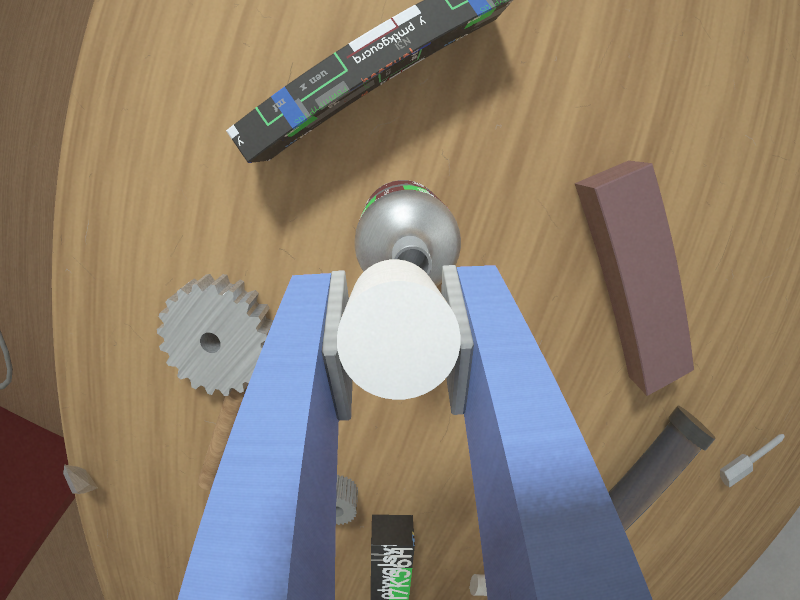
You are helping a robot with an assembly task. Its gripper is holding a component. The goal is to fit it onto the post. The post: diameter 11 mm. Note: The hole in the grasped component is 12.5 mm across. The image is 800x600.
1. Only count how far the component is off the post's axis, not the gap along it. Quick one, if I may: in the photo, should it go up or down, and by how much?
Down, 2.9 mm
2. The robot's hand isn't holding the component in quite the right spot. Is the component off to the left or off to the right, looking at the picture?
It's off to the left.
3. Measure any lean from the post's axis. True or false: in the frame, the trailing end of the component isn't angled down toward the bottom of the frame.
True
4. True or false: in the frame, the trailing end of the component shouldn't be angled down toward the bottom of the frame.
False
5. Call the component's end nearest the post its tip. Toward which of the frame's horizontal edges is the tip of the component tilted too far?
Toward the bottom edge
